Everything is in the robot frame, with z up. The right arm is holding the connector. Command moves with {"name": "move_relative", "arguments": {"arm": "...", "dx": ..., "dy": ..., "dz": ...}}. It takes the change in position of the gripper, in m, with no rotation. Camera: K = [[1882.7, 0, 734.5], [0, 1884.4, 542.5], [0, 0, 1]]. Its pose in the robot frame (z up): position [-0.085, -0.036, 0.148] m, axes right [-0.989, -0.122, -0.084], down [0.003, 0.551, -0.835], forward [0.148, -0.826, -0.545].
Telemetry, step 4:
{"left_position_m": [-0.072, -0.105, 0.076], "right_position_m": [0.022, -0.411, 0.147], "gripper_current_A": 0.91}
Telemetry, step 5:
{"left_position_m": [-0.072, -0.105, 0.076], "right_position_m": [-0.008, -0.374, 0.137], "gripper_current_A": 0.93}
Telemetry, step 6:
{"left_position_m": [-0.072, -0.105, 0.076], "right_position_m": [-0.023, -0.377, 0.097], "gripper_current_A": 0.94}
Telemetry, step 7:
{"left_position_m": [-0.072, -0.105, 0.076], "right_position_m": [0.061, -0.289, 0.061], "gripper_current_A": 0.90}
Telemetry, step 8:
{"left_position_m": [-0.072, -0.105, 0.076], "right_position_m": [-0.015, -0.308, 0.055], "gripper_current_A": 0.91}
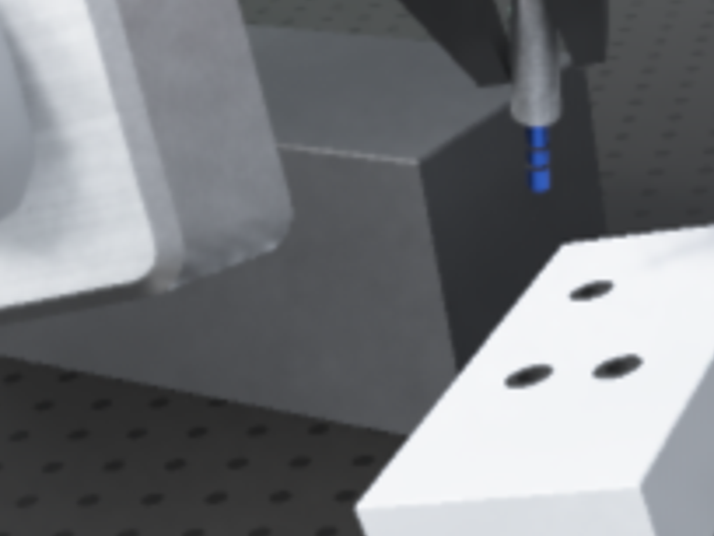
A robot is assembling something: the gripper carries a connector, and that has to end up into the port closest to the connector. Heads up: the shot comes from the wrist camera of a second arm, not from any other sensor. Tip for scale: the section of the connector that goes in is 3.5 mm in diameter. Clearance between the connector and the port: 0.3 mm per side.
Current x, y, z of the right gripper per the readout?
[-0.015, -0.308, 0.055]
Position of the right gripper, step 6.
[-0.023, -0.377, 0.097]
